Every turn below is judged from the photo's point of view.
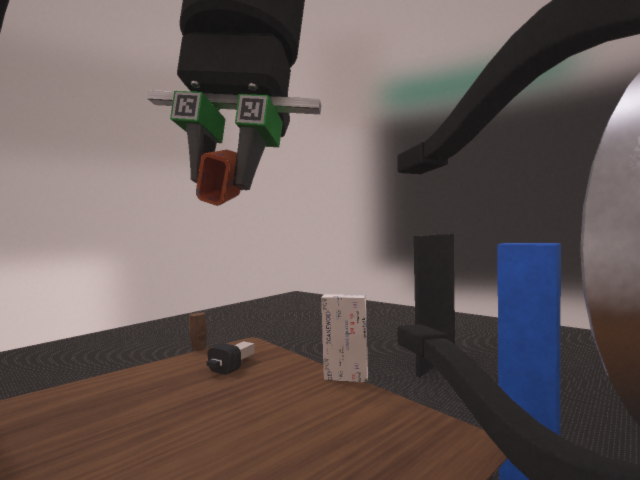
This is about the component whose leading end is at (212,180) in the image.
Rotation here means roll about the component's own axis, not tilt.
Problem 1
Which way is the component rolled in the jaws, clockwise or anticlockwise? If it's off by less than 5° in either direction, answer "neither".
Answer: Clockwise

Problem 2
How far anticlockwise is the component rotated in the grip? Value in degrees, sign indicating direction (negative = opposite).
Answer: -13
